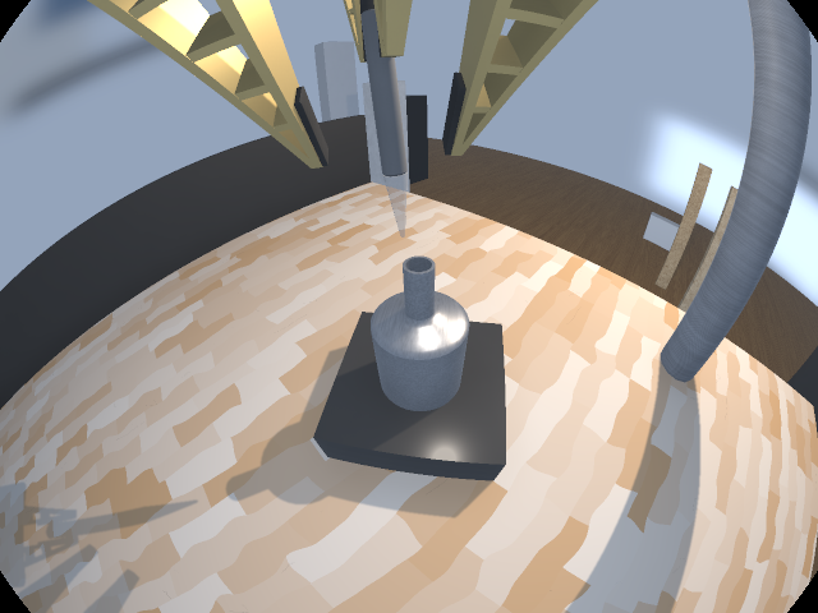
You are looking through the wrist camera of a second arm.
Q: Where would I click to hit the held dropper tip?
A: (402, 236)

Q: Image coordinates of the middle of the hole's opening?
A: (418, 264)

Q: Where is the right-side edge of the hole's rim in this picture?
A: (431, 264)

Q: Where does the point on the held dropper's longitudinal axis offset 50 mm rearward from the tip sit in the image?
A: (390, 135)

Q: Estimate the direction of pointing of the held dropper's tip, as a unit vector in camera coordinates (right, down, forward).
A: [0.10, 0.76, 0.64]

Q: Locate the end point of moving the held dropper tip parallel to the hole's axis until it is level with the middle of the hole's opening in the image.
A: (404, 268)

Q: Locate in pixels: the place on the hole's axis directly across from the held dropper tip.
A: (418, 232)

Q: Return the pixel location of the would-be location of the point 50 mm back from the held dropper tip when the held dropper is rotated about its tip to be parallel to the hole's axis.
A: (397, 135)

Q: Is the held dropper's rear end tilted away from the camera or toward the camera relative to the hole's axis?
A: Away

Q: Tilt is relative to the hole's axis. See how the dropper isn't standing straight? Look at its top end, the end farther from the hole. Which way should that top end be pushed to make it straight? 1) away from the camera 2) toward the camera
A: 2

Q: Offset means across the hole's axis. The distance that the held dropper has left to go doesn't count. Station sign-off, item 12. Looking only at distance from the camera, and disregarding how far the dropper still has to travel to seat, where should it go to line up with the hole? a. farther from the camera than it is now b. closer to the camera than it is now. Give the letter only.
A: a

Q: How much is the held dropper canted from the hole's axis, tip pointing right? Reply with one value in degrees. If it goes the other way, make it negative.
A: 4
